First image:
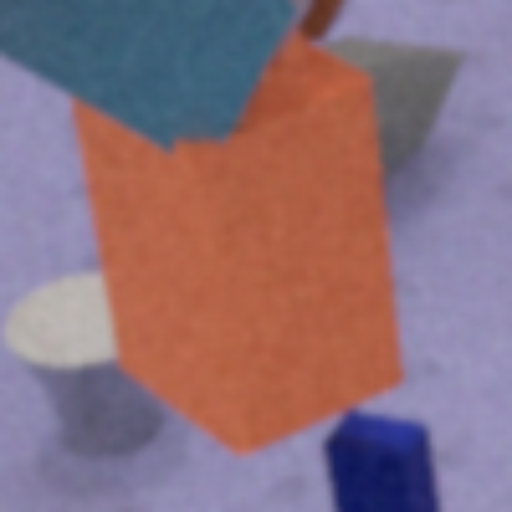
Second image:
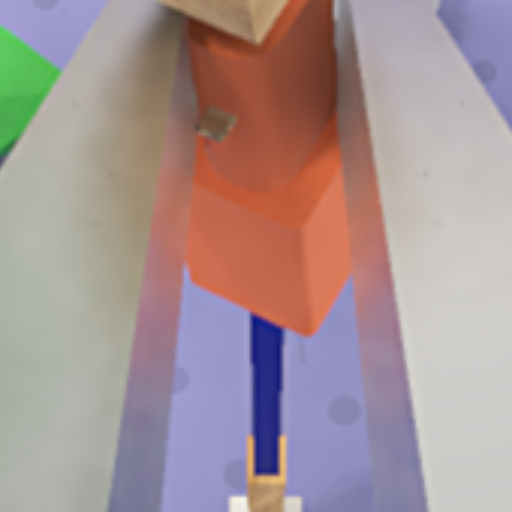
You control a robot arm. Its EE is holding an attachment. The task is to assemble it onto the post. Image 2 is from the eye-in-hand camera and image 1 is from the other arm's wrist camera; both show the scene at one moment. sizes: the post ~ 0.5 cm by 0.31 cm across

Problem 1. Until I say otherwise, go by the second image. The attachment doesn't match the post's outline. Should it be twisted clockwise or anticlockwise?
anticlockwise
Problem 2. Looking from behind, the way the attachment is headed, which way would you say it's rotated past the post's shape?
Clockwise.
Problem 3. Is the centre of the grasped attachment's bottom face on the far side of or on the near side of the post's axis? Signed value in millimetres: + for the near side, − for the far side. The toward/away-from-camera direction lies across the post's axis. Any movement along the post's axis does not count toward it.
5
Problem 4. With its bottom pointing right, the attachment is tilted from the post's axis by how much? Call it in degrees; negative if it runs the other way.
3.9
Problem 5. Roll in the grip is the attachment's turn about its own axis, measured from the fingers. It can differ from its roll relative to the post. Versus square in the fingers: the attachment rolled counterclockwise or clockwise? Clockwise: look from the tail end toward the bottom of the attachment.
clockwise
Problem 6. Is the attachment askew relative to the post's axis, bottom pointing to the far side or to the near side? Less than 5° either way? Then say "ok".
ok
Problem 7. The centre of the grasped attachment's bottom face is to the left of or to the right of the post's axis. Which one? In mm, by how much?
2 mm right
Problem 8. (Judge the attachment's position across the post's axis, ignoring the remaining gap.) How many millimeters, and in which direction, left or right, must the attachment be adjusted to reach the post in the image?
2 mm, left
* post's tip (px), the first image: (374, 427)
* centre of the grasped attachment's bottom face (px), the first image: (261, 375)
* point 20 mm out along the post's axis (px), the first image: (322, 117)
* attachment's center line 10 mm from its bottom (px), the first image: (237, 216)
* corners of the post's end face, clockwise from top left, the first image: (345, 403), (427, 418), (403, 452), (320, 437)
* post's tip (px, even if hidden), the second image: (267, 205)
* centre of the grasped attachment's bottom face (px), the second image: (289, 245)
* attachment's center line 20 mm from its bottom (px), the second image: (272, 112)
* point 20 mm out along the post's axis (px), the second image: (268, 73)
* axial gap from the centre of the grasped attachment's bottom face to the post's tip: 4 mm
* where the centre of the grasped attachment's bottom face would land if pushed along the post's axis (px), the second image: (288, 265)
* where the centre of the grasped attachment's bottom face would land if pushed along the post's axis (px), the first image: (271, 428)
